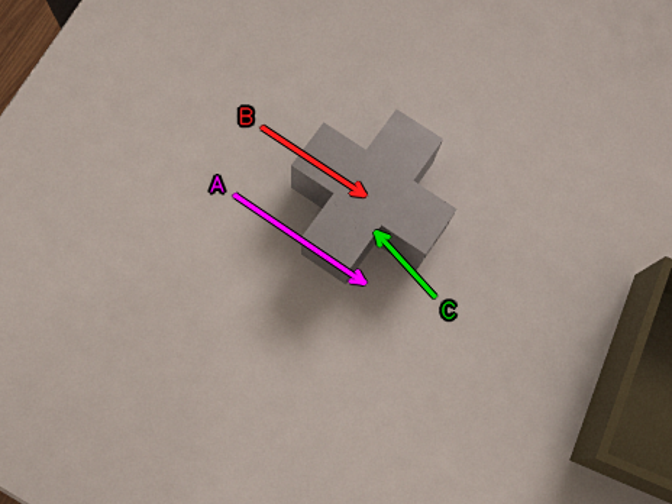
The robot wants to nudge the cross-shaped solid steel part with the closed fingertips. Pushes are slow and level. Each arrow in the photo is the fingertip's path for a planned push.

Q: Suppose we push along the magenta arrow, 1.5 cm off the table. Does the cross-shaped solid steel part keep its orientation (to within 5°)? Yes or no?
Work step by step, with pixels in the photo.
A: The push goes from (235, 195) to (363, 282).
In the photo, it goes mostly right.
The center of mass is at (370, 198).
The push's line passes below the center of mass.
Pushing right, below the center of mass, turns it counterclockwise.
Answer: No
